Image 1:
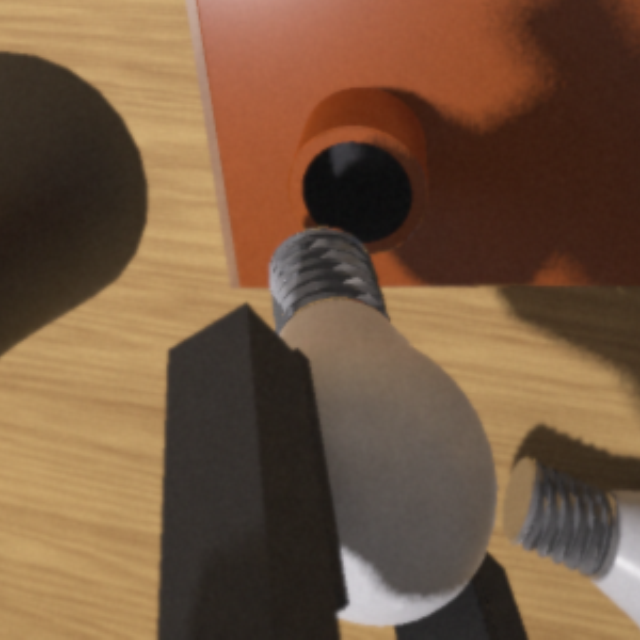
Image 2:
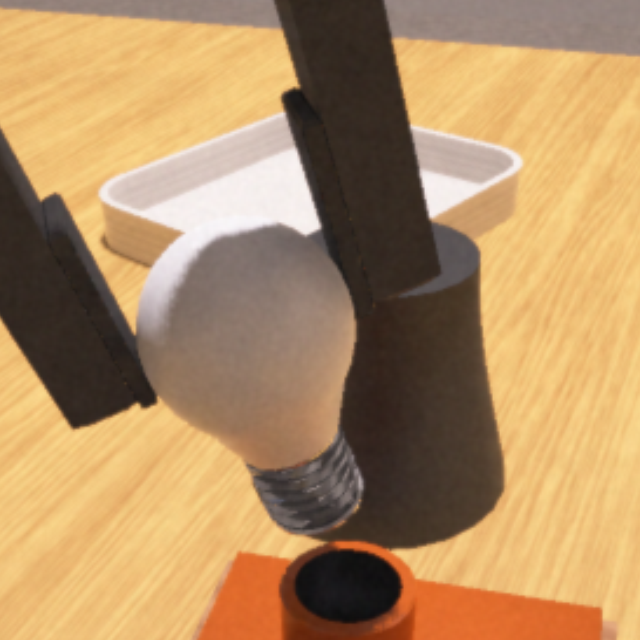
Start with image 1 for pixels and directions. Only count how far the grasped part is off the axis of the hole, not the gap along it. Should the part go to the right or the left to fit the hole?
It should go to the right.

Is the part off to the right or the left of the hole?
It's off to the left.

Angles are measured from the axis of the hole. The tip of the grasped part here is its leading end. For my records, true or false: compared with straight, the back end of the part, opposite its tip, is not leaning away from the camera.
False

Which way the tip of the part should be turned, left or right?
It should be turned to the right.

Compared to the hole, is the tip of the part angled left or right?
Left.

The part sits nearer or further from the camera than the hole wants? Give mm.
Further, 6.8 mm.
